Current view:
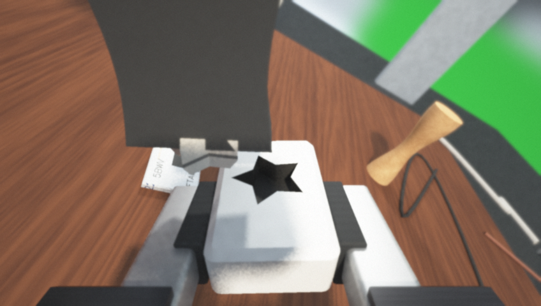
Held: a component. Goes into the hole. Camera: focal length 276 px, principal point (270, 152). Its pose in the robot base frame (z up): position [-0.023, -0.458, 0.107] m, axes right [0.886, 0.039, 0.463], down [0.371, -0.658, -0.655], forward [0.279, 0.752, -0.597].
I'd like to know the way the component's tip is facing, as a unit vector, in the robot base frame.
[0.40, -0.05, -0.91]

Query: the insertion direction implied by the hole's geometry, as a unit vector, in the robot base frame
[0.46, -0.08, -0.88]

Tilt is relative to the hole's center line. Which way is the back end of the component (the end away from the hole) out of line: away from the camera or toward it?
Toward it

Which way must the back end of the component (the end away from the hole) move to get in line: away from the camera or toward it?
Away from the camera

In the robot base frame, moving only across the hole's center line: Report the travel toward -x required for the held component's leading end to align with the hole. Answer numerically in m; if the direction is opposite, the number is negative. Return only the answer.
-0.015

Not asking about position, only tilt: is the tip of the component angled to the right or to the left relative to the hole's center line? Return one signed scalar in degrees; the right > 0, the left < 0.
-3

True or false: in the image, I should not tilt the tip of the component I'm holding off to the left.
True

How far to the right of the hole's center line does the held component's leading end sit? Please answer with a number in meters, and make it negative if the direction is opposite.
-0.017

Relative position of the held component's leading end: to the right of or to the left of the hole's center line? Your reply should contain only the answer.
left

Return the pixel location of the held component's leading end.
(206, 155)

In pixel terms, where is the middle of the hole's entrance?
(269, 177)

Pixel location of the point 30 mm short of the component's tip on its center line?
(195, 42)

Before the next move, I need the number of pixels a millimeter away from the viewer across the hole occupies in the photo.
2.3

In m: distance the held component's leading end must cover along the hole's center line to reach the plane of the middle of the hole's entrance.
0.008 m

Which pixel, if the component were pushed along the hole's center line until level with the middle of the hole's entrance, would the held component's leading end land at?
(210, 177)

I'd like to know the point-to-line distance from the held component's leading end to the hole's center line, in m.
0.017 m
